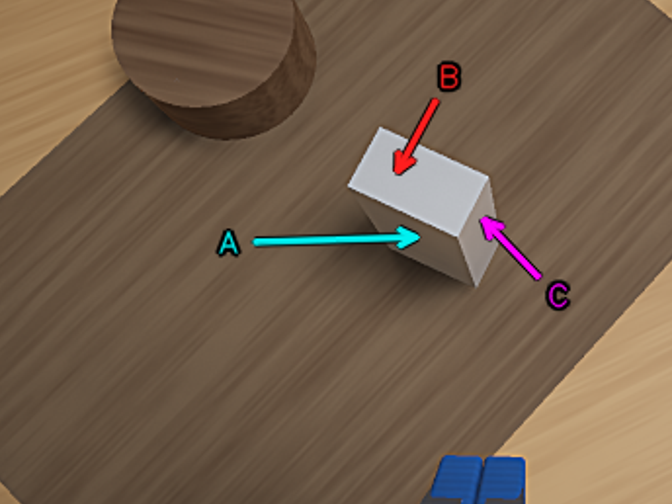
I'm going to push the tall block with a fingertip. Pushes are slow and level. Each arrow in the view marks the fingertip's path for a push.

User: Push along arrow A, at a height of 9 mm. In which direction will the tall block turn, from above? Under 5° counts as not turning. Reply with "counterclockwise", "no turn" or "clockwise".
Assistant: no turn
